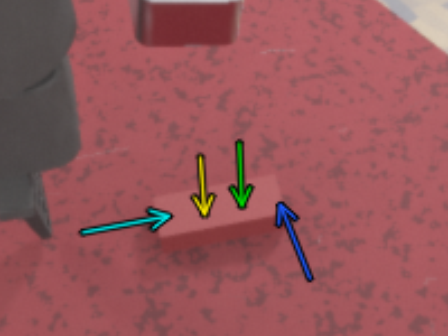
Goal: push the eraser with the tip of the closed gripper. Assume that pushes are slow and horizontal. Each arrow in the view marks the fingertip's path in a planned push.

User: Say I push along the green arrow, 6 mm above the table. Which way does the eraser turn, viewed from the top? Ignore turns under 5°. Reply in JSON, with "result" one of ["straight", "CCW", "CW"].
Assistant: {"result": "CW"}

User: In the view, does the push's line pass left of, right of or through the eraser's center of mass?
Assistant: Right of it

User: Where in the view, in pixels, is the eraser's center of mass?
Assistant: (219, 213)

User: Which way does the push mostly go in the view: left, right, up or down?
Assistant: down

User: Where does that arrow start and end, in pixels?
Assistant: From (239, 142) to (242, 205)
